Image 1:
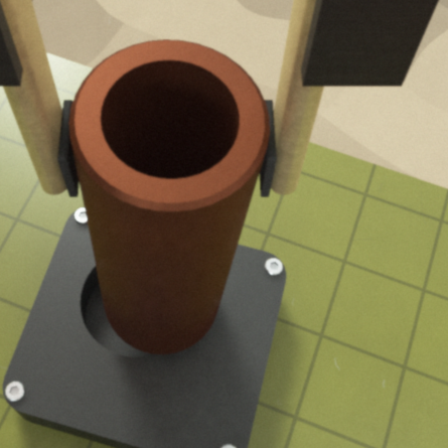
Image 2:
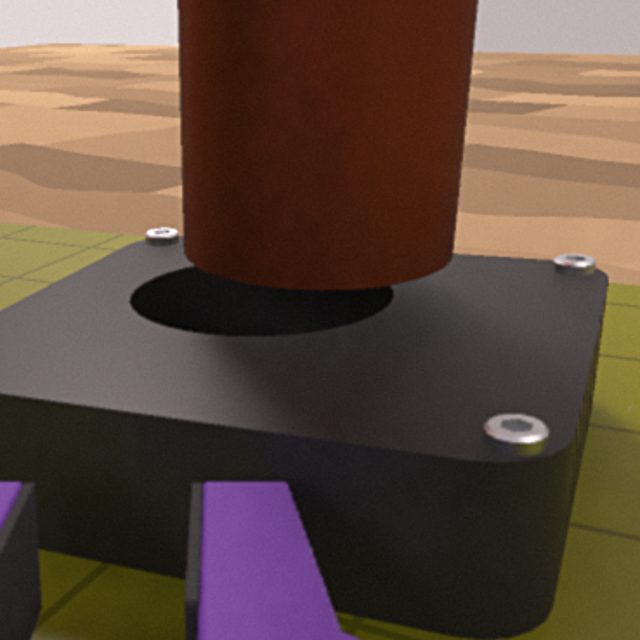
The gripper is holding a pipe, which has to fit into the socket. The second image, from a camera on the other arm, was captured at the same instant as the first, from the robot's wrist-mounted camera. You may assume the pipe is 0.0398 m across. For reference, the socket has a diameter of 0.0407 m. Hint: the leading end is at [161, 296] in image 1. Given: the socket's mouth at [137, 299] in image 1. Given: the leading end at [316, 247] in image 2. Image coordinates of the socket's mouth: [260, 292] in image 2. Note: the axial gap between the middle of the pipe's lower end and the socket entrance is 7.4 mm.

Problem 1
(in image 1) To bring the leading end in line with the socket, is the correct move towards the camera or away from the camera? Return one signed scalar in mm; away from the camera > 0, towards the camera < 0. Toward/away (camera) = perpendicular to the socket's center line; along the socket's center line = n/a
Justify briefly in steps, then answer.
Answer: Image 1: leading end at [161, 296], socket at [137, 299]
Image 2: leading end at [316, 247], socket at [260, 292]
Let g be the gap along the axis, d the offset away from image 1's camera, and s the offset to the right in image 1
s ≈ 8.4 mm
In image 1 it looks -0.3 mm out along the axis: 0.32 g + 0.95 d - 0.05 s = -0.3
In image 2 it looks 6.4 mm out along the axis: 0.96 g + 0.29 d + 0.01 s = 6.4
Solving: g = 7.3 mm, d = -2.3 mm
Answer: 2.3
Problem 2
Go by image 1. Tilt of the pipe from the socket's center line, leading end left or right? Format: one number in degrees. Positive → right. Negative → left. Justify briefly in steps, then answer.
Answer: Leading end at [161, 296]
50 mm back along its center line: [164, 243]
If it were straight, that would be at [158, 239]
The difference has a component of 5.1 px right
At about 3.55 px/mm, that's 5.1 / 3.55 = 1.4 mm
Its top leans asin(1.4 / 50) = 2° that way, so its leading end points left
Answer: -2
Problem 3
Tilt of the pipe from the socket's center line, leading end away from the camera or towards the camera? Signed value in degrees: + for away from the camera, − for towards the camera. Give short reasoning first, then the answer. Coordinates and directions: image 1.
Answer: If it were straight, the pipe would be seen about 19° from end-on
It's seen about 17° from end-on
Its top leans 19 - 17 = 2° towards the camera, so its leading end points away from the camera
Answer: 2
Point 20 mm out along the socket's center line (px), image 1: [134, 280]
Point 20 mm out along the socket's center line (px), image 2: [258, 160]
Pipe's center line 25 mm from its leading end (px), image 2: [322, 70]
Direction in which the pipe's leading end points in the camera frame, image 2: [0.01, 0.90, 0.44]
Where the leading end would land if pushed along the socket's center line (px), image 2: [316, 295]
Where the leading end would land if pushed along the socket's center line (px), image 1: [161, 303]
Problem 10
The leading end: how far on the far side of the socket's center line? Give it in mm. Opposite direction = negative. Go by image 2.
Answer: -2.0
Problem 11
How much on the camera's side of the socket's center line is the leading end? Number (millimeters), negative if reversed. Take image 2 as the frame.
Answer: 2.0
